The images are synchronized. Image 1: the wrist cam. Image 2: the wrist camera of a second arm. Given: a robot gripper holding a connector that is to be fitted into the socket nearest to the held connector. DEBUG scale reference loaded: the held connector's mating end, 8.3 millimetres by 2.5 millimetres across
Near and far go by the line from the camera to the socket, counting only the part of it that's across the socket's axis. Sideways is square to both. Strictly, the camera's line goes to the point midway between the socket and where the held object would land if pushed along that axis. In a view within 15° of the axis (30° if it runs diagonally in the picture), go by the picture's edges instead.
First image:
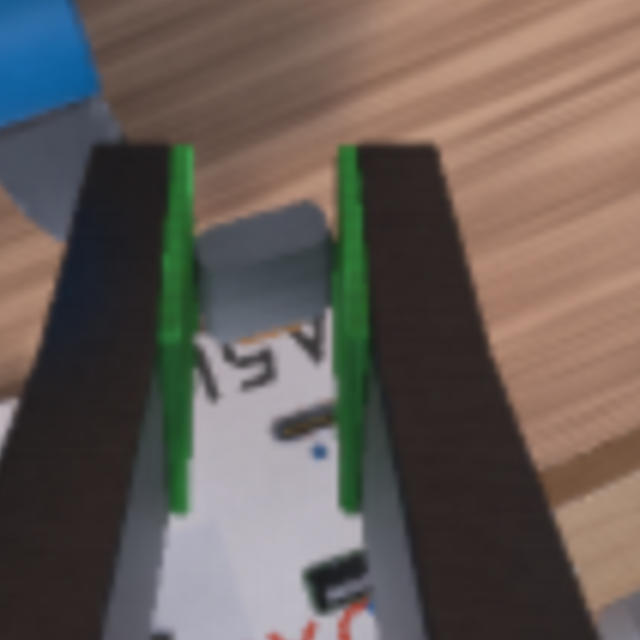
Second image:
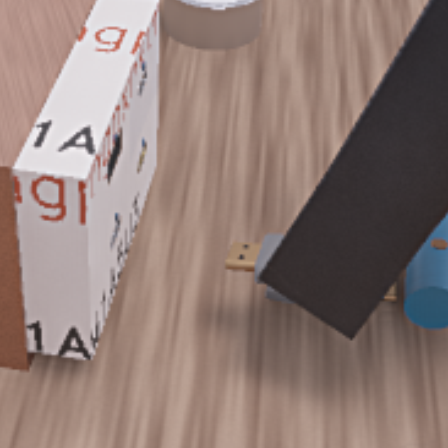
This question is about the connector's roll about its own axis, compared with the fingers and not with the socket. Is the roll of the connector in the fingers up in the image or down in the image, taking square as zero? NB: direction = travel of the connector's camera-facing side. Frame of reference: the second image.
Down
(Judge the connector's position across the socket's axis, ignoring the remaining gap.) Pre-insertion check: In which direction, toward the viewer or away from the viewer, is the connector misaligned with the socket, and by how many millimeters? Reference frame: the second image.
Away from the viewer, 1.6 mm
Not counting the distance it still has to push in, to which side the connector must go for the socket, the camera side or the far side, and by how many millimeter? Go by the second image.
To the camera side, 1.6 mm.
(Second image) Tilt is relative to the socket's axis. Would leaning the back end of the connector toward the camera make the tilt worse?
Yes
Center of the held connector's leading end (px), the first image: (268,328)
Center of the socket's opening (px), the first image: (308,421)
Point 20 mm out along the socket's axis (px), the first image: (284,361)
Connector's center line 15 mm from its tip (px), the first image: (265,285)
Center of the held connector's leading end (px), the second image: (229,255)
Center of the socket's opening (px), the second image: (115,232)
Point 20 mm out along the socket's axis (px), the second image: (206,245)
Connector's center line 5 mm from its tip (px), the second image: (251,257)
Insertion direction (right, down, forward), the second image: [-0.98, -0.14, 0.12]
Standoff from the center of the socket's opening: 25.1 mm
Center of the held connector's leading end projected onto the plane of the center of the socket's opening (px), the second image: (116,239)
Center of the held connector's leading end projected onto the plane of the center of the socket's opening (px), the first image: (301,406)
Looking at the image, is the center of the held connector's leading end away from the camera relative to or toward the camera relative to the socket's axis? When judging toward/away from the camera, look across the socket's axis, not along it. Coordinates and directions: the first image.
Away
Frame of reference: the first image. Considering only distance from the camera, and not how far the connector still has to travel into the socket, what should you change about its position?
Move it closer to the camera
